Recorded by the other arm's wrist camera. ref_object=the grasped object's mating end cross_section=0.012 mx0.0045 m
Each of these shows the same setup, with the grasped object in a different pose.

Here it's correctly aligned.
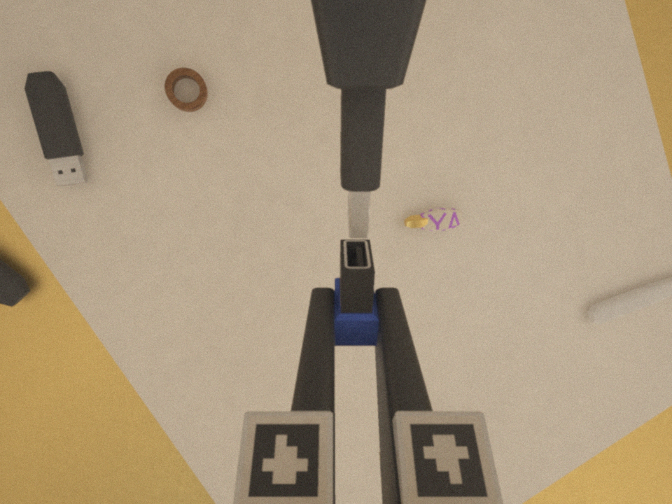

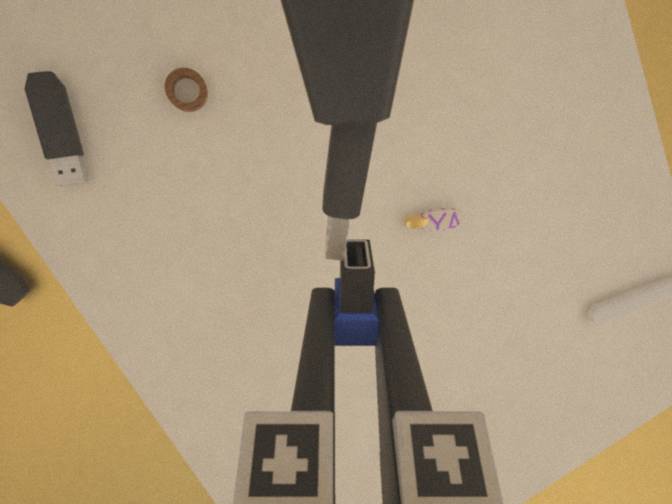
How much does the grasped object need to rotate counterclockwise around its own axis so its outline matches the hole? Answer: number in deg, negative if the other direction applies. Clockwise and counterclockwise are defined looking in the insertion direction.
0.0
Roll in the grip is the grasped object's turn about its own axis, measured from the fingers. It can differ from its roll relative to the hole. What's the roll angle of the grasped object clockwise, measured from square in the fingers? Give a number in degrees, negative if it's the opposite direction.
-3.6
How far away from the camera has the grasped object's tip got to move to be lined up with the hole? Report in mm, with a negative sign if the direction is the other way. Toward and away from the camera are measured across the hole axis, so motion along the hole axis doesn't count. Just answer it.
0
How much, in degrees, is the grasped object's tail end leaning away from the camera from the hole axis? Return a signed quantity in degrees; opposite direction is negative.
-3.1
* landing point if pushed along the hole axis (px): [334, 254]
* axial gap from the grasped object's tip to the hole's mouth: 2 mm

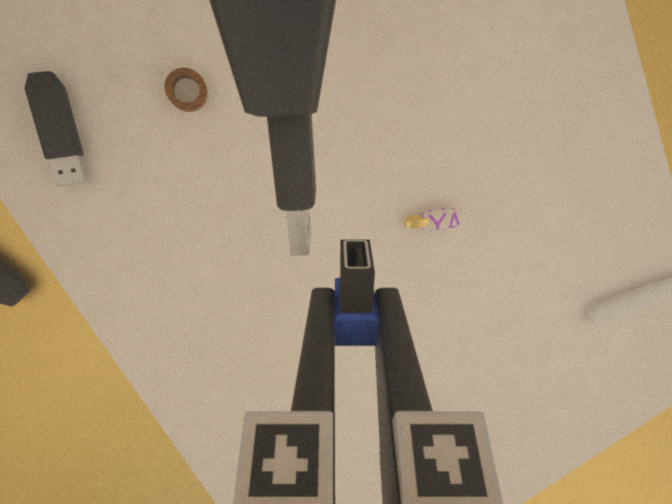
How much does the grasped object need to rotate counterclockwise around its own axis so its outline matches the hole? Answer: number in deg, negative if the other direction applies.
0.0
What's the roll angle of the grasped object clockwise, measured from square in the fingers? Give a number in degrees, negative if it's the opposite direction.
0.0
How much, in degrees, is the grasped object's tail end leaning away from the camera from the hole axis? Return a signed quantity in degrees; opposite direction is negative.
1.8
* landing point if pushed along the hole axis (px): [301, 253]
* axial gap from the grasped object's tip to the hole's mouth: 3 mm

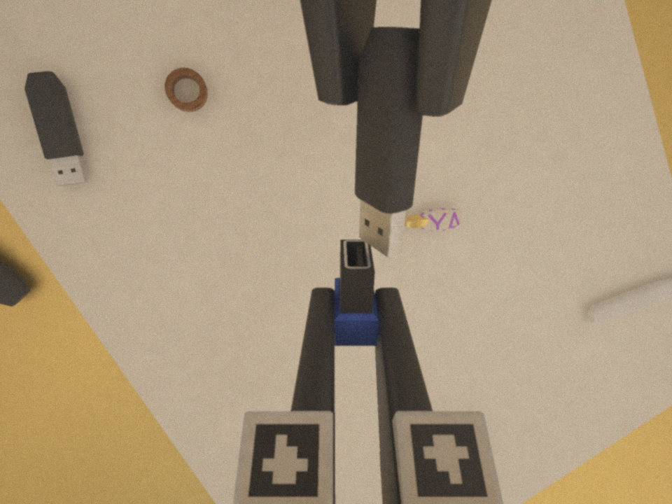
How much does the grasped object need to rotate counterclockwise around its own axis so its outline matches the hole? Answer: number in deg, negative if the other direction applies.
-32.2
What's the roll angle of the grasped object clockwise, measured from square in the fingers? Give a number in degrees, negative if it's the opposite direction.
28.3
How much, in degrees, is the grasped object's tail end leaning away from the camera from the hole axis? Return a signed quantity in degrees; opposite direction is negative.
0.0
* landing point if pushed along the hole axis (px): [378, 253]
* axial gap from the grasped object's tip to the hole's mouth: 2 mm

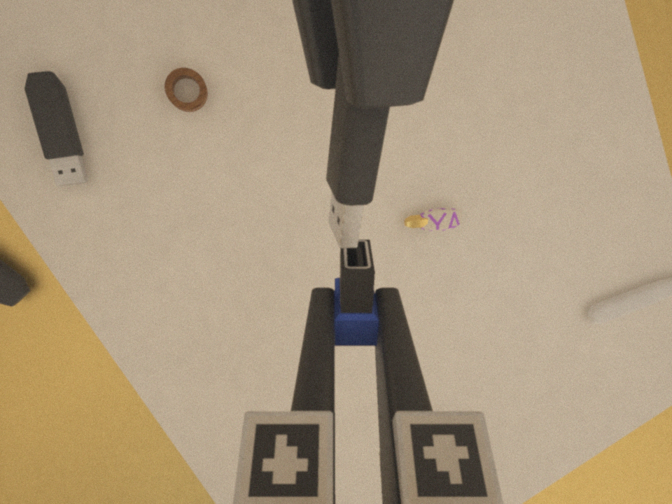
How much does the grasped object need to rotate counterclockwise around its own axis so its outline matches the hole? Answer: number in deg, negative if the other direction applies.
-13.5
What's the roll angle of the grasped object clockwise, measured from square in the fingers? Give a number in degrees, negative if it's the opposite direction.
6.2
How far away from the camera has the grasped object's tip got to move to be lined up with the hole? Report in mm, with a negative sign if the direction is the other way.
0
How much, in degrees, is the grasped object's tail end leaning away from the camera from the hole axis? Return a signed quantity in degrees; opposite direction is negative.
-3.8
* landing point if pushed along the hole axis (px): [341, 252]
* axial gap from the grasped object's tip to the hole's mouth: 5 mm

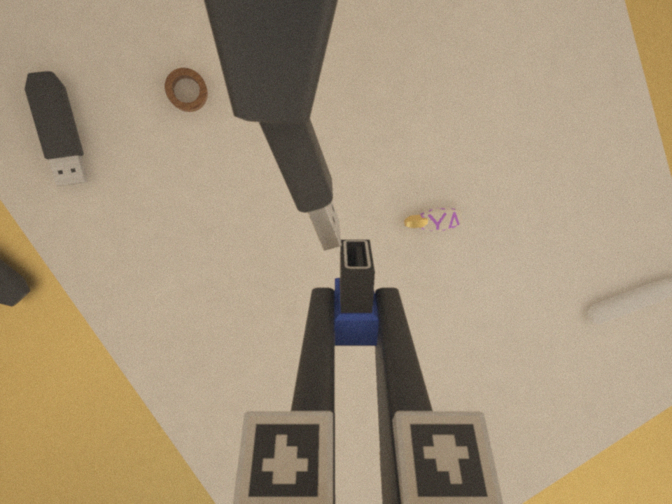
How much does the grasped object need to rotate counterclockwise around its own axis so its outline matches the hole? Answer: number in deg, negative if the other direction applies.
-0.8
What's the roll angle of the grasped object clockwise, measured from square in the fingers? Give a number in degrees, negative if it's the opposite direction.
0.9
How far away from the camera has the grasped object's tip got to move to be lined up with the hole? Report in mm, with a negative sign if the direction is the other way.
-2
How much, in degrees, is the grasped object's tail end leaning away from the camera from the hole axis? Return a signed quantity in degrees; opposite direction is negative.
-6.7
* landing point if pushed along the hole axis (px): [331, 249]
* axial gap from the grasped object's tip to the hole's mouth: 4 mm

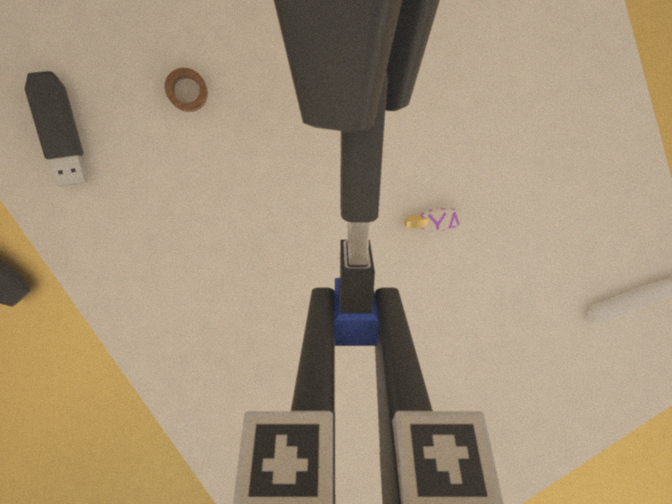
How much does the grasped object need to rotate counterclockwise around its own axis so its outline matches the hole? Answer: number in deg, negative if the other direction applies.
0.0
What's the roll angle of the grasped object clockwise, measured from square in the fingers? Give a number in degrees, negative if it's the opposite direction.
-27.1
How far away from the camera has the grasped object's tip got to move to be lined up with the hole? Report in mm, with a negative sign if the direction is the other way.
0
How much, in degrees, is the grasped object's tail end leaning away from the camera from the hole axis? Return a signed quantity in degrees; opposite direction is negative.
0.0
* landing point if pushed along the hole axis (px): [356, 253]
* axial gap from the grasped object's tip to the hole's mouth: 0 mm

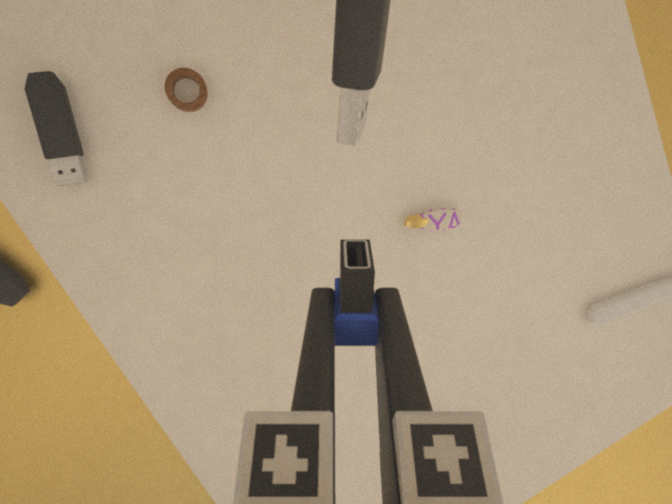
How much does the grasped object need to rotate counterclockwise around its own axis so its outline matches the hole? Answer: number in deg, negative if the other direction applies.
12.8
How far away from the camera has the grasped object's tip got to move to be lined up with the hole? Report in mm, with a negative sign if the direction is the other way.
-4
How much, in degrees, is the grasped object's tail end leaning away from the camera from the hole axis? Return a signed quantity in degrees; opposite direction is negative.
-9.5
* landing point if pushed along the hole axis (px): [349, 245]
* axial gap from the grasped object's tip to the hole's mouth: 29 mm
